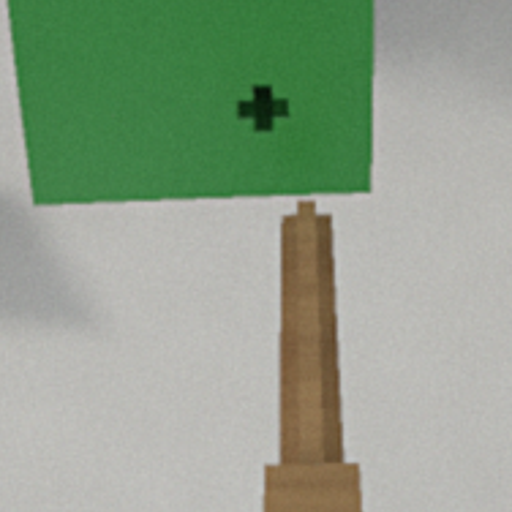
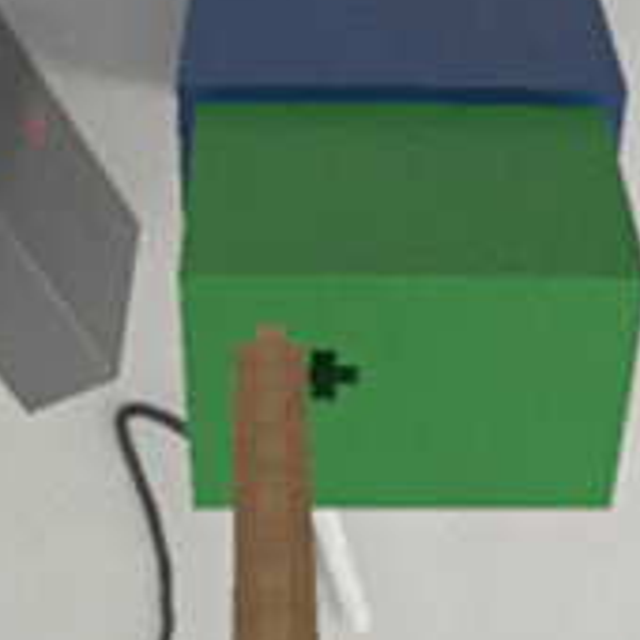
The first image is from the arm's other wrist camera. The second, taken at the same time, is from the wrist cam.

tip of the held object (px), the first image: (306, 221)
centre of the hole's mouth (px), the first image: (263, 109)
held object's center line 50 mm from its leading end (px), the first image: (311, 470)
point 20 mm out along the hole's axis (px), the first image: (265, 171)
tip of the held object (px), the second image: (270, 354)
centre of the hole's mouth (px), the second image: (323, 376)
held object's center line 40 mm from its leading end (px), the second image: (275, 616)
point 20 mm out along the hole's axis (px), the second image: (323, 496)
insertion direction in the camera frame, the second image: [-0.03, -0.66, 0.75]
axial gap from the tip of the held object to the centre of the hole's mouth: 11.6 mm
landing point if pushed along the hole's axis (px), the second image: (272, 288)
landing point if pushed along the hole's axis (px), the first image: (303, 184)

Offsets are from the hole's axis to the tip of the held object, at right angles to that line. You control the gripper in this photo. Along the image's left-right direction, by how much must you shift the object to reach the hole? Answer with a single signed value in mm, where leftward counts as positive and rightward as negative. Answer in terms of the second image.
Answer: -6.0 mm

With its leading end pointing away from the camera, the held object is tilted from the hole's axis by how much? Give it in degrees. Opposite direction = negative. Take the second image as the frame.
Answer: +5

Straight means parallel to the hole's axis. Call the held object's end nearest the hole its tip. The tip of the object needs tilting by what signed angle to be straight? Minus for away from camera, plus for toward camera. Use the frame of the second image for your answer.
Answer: +5°

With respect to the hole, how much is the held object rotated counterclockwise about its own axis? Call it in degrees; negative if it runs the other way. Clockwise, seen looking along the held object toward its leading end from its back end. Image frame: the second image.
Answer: 0

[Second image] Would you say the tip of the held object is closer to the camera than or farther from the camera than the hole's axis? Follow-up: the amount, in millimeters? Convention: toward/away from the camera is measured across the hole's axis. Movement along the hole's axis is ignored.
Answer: closer, 12.9 mm

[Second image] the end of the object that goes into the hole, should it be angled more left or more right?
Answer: right

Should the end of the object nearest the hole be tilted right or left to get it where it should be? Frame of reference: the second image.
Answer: right
